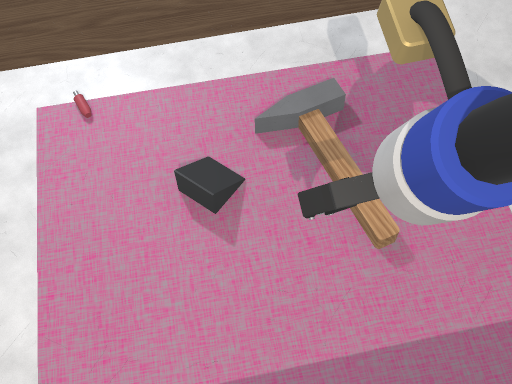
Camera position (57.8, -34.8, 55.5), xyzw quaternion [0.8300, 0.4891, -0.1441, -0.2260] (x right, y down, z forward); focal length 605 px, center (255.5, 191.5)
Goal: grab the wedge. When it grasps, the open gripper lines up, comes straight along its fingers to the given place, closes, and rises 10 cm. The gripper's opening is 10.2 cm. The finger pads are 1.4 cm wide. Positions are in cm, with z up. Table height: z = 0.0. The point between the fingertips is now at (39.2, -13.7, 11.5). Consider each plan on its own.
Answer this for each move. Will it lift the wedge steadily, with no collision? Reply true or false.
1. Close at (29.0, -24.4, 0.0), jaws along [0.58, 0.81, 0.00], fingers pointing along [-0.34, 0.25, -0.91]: false
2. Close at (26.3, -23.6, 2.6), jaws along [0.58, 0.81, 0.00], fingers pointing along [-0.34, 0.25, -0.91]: true
